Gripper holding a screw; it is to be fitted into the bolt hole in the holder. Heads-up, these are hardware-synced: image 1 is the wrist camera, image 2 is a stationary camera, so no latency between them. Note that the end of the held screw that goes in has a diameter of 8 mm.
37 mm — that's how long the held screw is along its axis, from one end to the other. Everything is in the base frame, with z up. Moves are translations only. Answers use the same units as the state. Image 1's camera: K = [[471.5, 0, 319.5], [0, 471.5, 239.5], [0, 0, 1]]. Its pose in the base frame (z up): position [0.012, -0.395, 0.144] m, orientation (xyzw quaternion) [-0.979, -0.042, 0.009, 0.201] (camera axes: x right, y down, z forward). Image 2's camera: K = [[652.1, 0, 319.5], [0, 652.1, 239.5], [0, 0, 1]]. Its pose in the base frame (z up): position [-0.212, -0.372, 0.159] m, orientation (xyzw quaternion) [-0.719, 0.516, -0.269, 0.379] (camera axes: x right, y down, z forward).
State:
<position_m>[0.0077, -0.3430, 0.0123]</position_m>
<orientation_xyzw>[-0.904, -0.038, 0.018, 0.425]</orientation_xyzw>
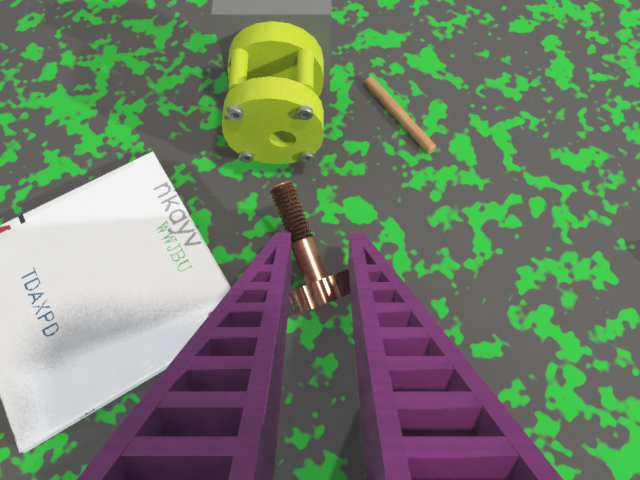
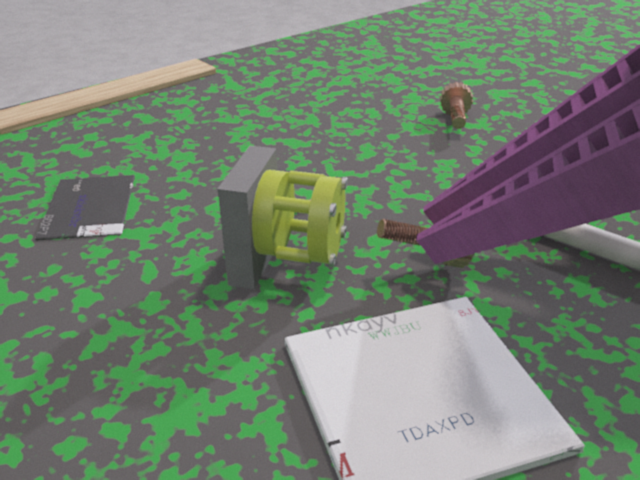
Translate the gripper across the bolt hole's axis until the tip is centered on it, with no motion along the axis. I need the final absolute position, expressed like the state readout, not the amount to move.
[0.0077, -0.3430, 0.0123]
